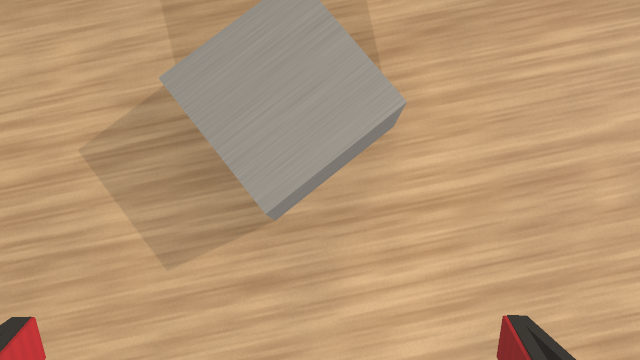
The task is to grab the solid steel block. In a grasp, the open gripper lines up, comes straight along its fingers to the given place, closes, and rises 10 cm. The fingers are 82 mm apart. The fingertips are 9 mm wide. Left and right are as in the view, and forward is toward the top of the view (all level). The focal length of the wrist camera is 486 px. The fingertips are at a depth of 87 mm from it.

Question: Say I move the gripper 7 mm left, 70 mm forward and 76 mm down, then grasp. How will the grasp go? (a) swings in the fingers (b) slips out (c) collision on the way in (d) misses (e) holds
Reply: c

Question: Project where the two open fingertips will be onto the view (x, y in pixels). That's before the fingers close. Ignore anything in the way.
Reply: [163, 96] and [393, 95]

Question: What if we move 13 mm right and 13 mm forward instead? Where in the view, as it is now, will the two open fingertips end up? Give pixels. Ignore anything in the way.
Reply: [119, 261] and [568, 259]
